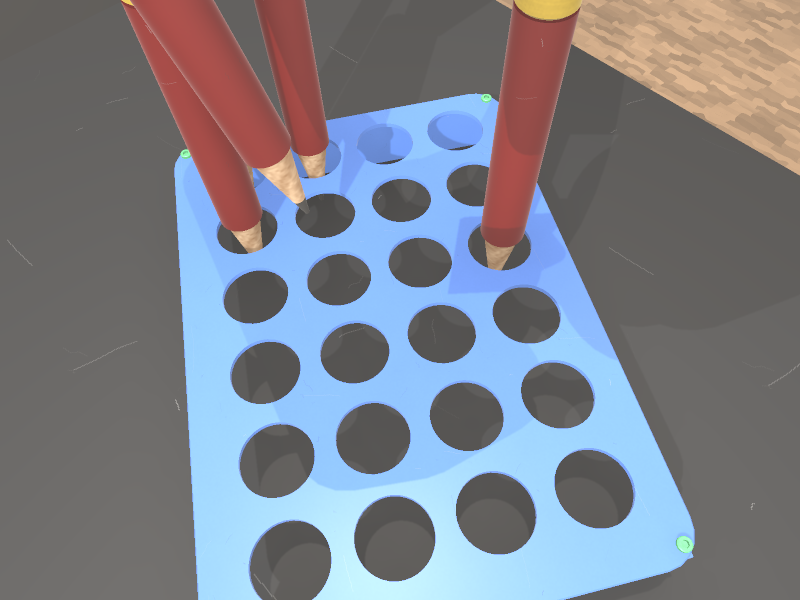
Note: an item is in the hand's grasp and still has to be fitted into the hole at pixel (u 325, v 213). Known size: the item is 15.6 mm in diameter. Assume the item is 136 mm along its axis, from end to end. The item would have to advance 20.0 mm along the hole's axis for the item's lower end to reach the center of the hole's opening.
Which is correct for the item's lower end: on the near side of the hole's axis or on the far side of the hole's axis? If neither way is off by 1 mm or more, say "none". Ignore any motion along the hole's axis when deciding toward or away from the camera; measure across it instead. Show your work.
Leading end at (307, 211), hole at (325, 213)
Gap along the axis ≈ 20.0 mm
Pushed straight in, it lands at (315, 245)
Its miss has a component of 29.7 px to the near side
Scale that way ≈ 2.09 px/mm
Offset = 29.7 / 2.09 = 14.2 mm
Answer: near side

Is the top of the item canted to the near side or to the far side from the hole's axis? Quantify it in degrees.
near side, 3 degrees

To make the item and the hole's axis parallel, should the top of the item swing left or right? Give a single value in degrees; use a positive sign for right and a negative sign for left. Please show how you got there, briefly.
Leading end at (307, 211)
50 mm back along its center line: (244, 112)
If it were straight, that would be at (278, 96)
The difference has a component of 37.1 px left
At about 3.7 px/mm, that's 37.1 / 3.7 = 10.0 mm
Its top leans asin(10.0 / 50) = 12° that way, so its leading end points right
Answer: 12
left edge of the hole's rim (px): (295, 219)
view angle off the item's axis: 39 degrees
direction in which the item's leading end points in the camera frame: [0.21, 0.41, 0.88]
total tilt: 12 degrees
